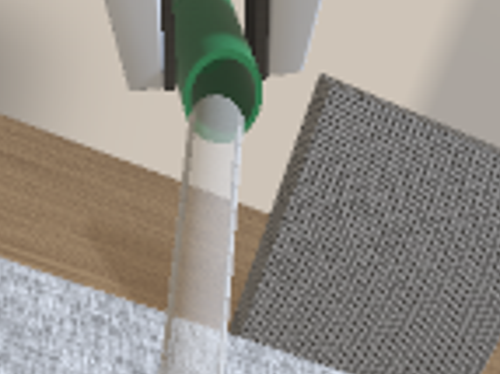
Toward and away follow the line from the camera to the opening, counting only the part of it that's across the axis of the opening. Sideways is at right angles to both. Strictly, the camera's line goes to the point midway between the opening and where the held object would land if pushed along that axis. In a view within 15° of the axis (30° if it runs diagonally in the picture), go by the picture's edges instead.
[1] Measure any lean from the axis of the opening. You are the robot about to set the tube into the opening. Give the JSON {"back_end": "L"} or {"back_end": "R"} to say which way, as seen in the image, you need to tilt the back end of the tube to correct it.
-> {"back_end": "R"}

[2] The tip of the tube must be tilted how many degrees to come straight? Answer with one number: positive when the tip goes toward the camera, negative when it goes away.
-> -6.0°

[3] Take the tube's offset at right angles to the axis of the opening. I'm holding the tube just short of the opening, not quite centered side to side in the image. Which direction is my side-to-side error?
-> Leftward.

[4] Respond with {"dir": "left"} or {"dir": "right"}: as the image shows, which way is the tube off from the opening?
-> {"dir": "left"}
